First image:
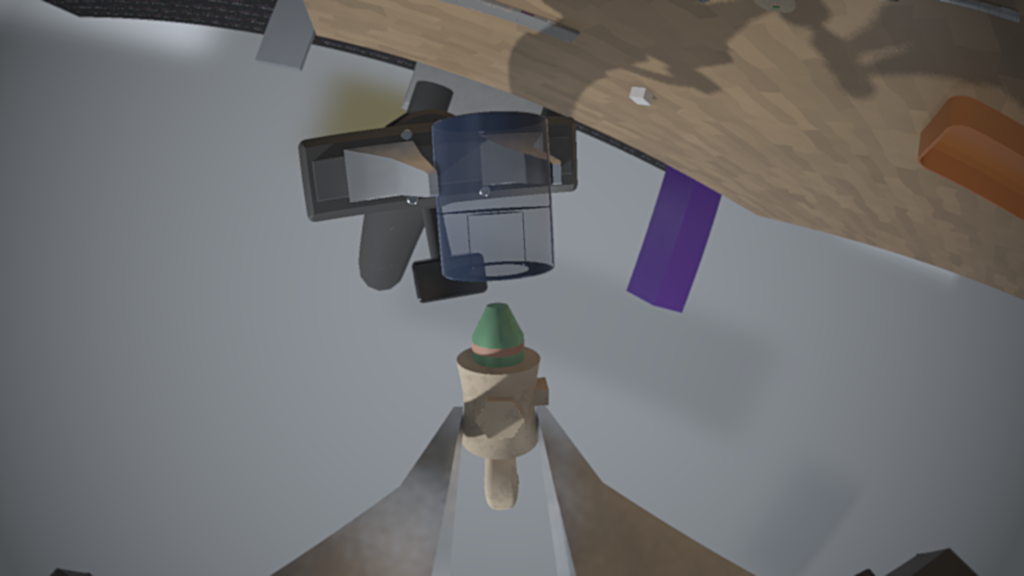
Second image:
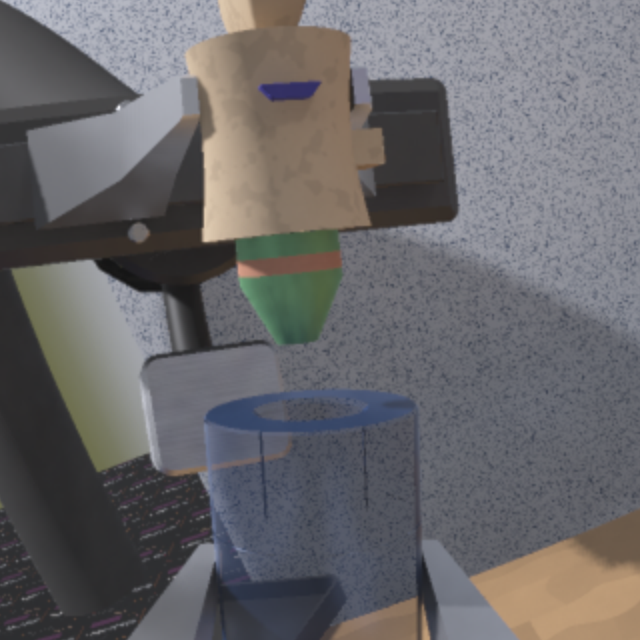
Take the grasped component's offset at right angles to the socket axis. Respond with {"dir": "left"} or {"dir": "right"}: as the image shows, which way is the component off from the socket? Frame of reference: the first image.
{"dir": "left"}
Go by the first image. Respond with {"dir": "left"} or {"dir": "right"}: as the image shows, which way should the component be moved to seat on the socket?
{"dir": "right"}
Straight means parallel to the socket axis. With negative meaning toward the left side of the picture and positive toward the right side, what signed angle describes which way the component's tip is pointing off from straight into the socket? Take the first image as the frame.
+3°
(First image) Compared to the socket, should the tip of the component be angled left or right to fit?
Left.
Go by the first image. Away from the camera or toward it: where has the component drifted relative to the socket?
Toward it
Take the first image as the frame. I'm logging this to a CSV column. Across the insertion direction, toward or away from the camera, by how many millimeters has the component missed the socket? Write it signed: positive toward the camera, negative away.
1.8
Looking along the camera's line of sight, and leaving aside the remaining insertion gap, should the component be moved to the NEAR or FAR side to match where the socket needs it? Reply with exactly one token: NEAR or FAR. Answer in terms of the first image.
FAR
